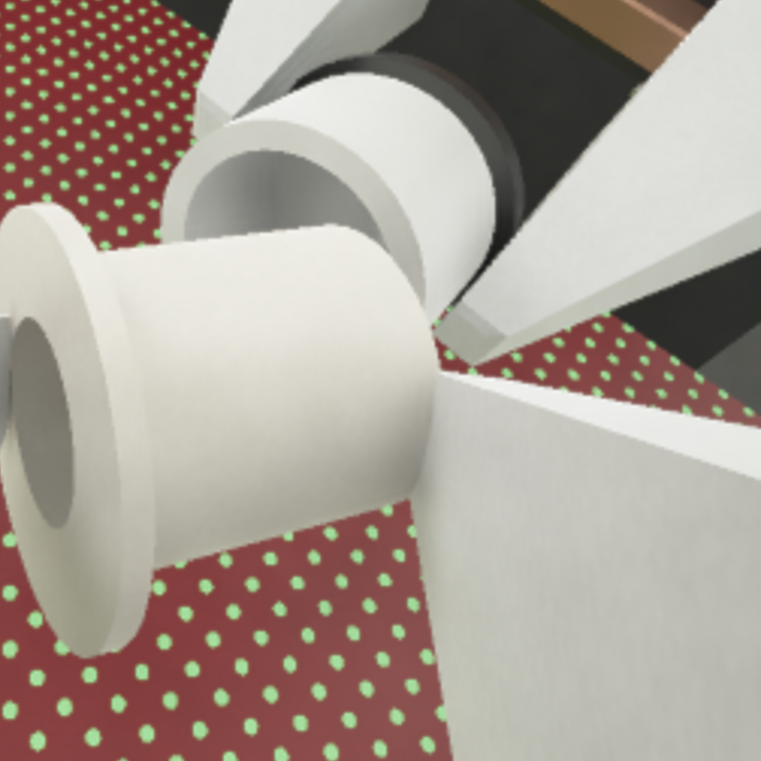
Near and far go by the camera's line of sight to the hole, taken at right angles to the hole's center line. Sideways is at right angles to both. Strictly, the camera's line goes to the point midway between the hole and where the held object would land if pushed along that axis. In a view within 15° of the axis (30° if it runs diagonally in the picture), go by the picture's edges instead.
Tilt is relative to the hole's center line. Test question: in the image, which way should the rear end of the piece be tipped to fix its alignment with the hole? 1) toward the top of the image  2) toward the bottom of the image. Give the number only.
2

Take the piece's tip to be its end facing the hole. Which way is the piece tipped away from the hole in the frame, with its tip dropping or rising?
dropping

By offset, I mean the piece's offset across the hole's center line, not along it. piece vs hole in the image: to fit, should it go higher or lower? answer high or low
high

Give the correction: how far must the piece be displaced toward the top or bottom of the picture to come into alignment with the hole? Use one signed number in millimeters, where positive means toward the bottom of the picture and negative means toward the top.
-10.4 mm

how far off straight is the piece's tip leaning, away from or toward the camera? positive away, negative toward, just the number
-15.6°

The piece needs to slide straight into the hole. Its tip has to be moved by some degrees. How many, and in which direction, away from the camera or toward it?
15.6 degrees, away from the camera.

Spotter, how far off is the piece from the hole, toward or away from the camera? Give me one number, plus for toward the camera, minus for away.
+6.2 mm

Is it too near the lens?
Yes
